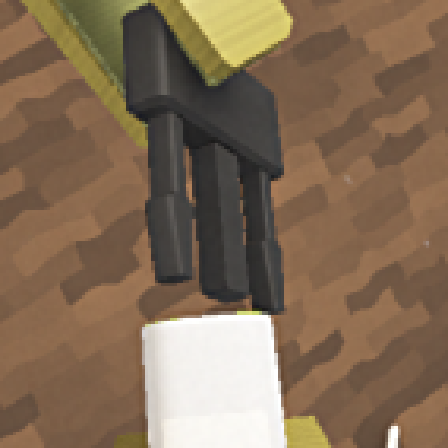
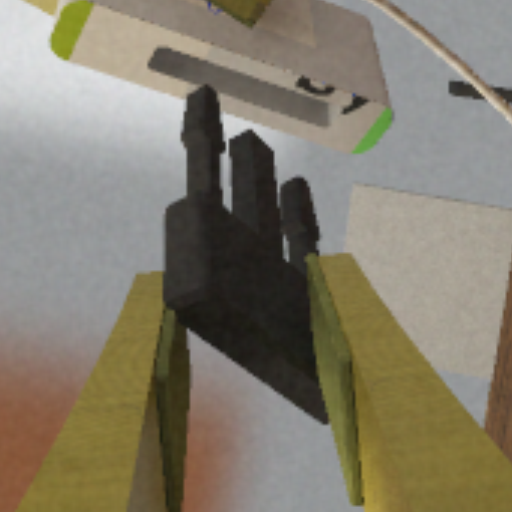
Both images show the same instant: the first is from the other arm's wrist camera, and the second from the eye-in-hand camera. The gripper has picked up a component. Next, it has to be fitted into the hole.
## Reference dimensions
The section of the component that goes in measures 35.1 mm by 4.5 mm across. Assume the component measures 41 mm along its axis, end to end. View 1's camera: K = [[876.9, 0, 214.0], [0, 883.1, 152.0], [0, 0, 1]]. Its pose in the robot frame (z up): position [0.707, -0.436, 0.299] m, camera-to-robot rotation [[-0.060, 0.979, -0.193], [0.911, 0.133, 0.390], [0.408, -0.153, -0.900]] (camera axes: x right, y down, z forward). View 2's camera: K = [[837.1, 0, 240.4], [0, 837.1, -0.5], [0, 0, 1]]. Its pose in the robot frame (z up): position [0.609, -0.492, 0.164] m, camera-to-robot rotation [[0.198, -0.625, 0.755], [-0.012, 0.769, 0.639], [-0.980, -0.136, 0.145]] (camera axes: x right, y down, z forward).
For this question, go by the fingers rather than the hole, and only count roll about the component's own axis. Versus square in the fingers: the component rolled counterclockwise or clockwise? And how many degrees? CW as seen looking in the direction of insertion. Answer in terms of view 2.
Counterclockwise, 32°

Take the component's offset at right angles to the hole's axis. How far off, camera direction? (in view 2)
3.9 mm too far from the camera.

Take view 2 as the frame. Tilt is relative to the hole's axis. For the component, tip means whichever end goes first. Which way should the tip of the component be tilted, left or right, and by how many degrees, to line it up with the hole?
Right, 2 degrees

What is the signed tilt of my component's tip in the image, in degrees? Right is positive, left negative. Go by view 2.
-2°

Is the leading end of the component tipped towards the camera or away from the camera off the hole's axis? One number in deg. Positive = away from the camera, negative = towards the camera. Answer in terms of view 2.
-2

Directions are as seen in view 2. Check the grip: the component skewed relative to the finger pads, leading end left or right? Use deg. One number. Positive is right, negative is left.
+1

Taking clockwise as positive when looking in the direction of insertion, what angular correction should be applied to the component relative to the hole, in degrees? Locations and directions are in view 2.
-30°

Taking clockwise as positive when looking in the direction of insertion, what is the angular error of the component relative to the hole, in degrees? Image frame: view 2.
30°
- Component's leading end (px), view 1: [225, 298]
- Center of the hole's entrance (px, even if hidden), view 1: [208, 364]
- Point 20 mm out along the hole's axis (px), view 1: [196, 227]
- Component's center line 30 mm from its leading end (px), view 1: [210, 113]
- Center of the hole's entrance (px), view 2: [246, 88]
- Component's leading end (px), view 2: [250, 142]
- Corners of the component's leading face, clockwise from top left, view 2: [184, 95], [207, 83], [310, 185], [289, 195]
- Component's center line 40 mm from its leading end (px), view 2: [268, 364]
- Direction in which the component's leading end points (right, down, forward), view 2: [-0.05, -0.61, 0.79]
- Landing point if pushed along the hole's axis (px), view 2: [249, 104]
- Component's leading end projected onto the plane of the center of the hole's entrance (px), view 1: [232, 364]
